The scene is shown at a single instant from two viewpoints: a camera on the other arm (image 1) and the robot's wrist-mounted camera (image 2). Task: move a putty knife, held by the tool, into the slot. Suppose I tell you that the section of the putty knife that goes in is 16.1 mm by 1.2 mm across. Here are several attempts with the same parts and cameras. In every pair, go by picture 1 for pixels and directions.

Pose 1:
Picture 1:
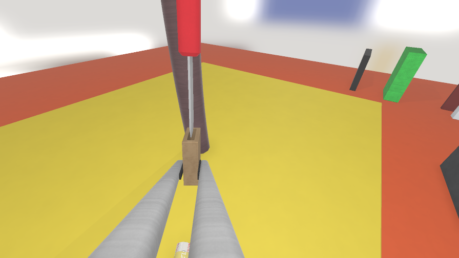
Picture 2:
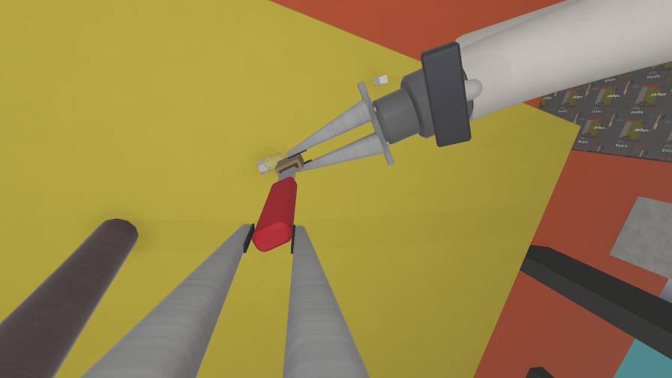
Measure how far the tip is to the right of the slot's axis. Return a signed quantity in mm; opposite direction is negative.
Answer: -0.2
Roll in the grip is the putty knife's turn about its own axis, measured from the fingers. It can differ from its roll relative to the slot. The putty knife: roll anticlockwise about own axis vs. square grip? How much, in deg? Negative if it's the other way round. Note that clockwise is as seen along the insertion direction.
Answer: 29
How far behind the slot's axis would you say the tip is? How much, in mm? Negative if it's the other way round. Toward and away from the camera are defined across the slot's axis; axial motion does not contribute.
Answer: 0.2
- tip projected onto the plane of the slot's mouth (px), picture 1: x=191, y=134

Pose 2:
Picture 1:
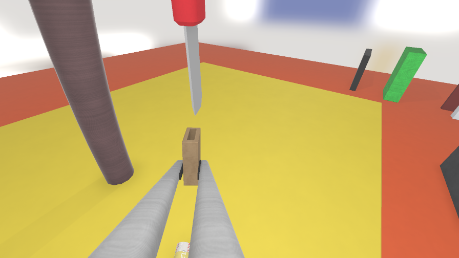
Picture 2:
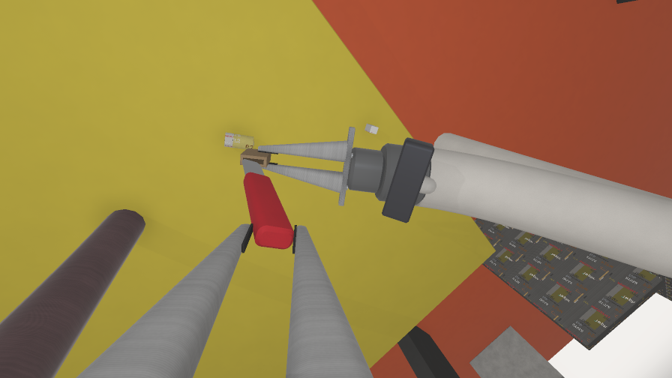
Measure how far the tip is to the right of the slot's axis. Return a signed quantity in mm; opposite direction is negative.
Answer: 4.3
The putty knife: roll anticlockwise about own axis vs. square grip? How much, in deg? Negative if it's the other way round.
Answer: -18
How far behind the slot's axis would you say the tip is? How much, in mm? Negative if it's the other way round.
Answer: -0.8
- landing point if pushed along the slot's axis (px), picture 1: x=198, y=134

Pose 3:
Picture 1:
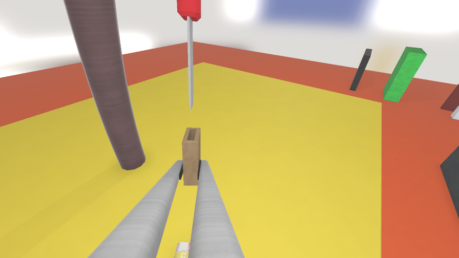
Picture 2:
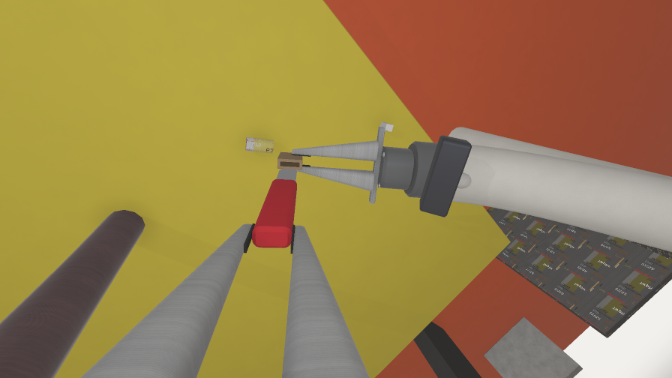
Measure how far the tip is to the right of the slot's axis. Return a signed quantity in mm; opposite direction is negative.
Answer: 0.0
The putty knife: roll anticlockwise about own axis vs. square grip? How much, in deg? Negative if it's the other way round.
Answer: 0
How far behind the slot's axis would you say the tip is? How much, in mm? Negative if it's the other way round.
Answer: 0.0
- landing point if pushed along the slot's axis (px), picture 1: x=192, y=134
